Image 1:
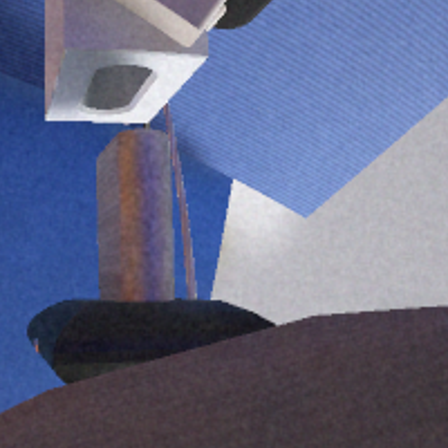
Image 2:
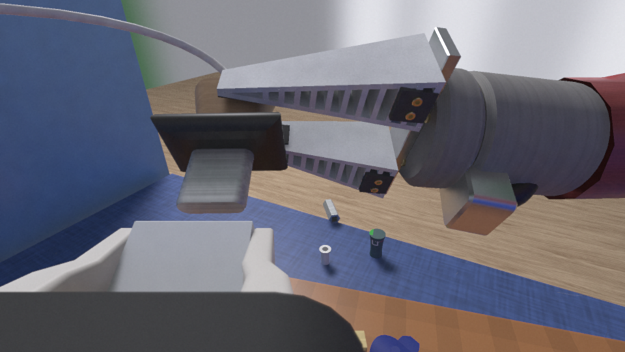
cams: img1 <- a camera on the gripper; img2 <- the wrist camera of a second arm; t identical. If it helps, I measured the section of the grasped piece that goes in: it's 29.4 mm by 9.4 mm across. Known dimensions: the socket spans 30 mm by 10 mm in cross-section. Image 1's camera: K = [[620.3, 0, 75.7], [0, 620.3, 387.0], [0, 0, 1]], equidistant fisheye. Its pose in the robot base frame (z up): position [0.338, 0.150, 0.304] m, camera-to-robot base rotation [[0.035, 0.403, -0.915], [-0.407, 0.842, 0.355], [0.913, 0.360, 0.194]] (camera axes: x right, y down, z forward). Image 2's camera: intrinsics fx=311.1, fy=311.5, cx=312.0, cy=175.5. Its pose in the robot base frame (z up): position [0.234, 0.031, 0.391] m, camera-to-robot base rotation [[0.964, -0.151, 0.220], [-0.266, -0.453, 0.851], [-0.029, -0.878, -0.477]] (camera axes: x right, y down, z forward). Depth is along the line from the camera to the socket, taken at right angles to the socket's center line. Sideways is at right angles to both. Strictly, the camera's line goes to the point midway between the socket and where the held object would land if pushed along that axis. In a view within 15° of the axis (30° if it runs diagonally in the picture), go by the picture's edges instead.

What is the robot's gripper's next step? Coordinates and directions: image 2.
Shift the grasped piece 0.6 mm to the left and 2.7 mm away from the viewer. Then slide it straight in.

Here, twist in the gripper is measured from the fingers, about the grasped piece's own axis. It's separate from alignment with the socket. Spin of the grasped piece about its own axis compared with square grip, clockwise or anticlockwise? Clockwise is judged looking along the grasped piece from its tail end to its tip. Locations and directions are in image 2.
clockwise
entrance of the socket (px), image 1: (114, 93)
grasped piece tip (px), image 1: (129, 147)
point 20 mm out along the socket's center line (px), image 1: (116, 192)
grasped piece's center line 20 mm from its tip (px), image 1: (132, 251)
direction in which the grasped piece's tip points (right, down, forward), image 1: [-0.02, -0.99, -0.16]
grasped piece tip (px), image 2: (210, 208)
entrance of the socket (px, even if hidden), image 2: (202, 235)
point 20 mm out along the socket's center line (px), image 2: (212, 194)
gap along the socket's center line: 11.3 mm
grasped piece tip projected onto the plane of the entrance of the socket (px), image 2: (204, 232)
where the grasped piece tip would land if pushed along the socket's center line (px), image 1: (127, 91)
